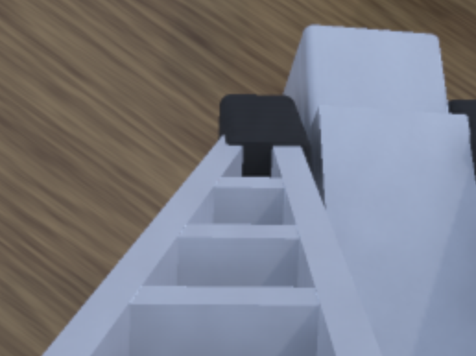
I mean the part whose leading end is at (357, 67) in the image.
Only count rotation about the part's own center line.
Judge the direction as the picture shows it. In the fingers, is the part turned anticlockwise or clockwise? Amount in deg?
5 degrees clockwise
